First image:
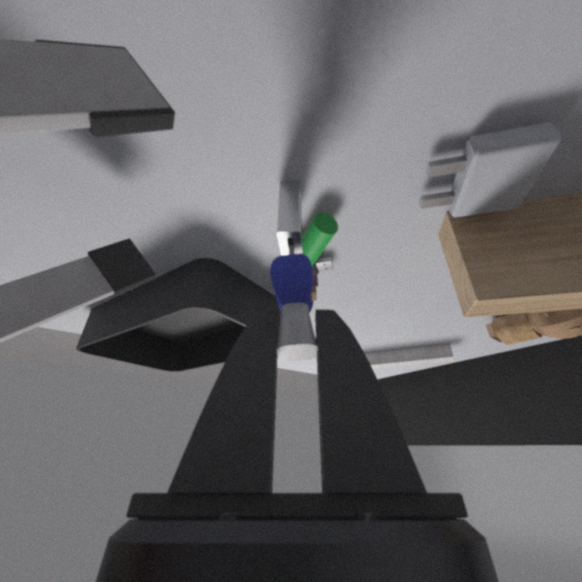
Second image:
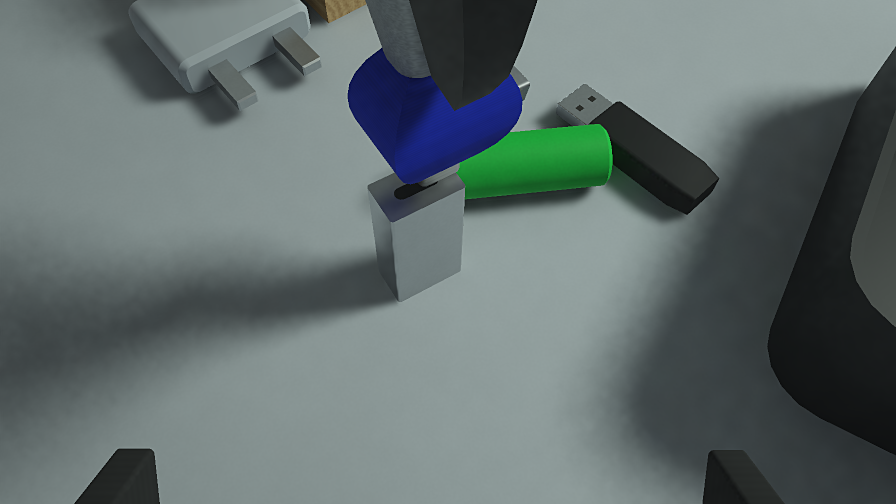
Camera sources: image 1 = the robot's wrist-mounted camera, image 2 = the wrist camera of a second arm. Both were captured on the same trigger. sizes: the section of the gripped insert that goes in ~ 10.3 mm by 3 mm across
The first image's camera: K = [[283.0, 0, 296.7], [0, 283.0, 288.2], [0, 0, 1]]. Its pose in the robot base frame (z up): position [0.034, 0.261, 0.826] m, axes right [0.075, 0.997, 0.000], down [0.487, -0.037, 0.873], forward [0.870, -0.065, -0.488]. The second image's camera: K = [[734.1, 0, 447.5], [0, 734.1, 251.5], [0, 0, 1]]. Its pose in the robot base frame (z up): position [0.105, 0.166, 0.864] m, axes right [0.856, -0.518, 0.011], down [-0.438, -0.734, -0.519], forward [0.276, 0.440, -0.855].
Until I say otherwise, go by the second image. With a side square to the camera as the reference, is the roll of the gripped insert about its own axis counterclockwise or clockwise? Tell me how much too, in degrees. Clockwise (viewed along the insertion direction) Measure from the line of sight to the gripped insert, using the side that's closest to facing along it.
counterclockwise, 28.3°
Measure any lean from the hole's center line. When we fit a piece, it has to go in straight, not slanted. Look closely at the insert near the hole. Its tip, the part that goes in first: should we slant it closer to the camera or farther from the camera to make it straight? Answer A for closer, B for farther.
B
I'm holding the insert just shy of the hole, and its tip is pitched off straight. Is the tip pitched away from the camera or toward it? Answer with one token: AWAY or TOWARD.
TOWARD
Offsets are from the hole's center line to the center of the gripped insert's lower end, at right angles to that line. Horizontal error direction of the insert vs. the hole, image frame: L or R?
R
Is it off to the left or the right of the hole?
right
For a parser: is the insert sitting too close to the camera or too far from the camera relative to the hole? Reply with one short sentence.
It is too far from the camera.
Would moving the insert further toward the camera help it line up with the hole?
Yes
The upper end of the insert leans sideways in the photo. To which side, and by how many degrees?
Left, 1.9°
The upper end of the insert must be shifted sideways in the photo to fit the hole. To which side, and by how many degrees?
Right, 1.9°
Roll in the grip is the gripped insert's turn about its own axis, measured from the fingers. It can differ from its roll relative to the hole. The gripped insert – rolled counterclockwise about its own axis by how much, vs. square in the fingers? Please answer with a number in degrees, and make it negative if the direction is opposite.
4.3
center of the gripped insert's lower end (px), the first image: [291, 251]
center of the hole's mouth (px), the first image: [290, 244]
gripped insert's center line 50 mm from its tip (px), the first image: [297, 341]
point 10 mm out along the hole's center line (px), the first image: [290, 260]
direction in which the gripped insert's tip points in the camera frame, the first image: [-0.06, -0.87, 0.49]
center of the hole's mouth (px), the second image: [416, 186]
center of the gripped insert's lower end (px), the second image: [438, 174]
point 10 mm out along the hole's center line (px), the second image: [415, 157]
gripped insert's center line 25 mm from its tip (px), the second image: [433, 89]
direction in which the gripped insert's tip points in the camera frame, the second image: [0.02, 0.56, 0.83]
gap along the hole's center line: 0.2 mm
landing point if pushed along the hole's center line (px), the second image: [438, 175]
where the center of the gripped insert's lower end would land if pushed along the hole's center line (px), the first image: [291, 250]
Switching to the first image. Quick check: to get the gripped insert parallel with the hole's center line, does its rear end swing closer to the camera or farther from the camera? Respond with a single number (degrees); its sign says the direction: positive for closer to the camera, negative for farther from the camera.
-0.5
